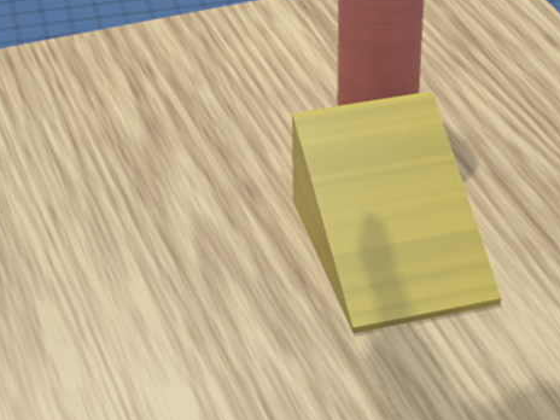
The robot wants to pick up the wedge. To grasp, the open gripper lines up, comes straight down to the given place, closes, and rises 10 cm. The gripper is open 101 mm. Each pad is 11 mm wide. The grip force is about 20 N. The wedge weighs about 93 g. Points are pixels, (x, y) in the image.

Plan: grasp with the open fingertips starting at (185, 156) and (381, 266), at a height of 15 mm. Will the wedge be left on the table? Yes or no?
Yes
